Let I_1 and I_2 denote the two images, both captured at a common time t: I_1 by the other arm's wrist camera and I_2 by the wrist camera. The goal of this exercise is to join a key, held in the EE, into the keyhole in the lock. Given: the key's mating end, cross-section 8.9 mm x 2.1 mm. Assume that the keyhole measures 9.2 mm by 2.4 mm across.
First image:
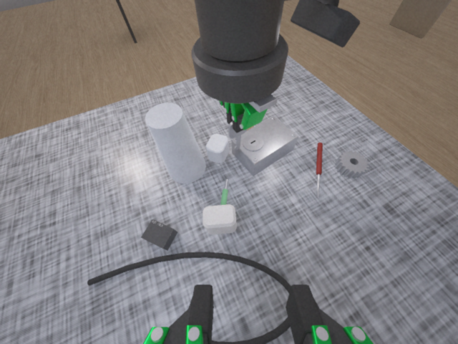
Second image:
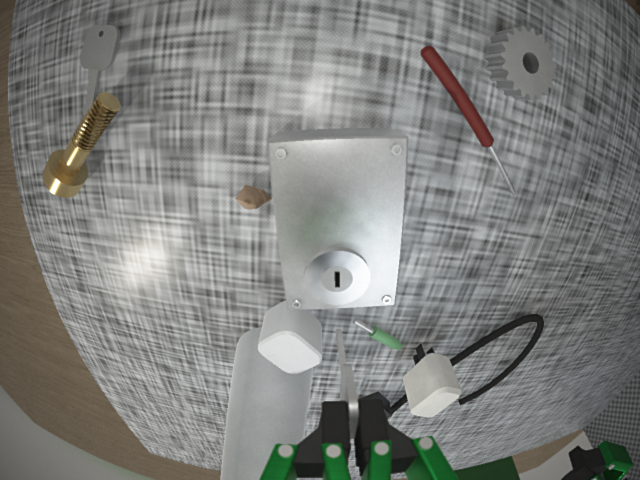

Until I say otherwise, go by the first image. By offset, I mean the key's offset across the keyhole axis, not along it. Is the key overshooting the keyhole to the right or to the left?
left
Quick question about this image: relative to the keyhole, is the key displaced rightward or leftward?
It's displaced leftward.
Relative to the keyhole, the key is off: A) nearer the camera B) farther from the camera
A
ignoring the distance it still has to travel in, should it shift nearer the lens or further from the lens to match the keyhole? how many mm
further from the lens, 19 mm
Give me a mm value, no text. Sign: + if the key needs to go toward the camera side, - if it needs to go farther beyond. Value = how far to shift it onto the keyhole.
-19
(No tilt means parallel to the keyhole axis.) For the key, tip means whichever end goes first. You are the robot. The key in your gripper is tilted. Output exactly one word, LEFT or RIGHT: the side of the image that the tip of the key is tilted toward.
LEFT
